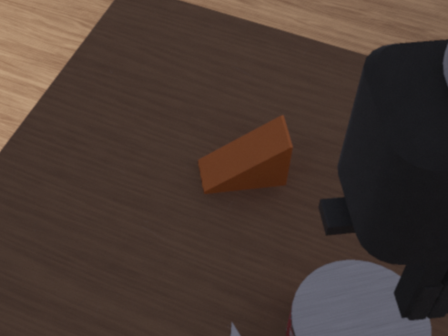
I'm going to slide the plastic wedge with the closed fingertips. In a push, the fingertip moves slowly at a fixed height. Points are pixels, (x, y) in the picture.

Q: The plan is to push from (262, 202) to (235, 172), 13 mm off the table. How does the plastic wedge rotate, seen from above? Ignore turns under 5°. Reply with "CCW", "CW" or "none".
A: CW
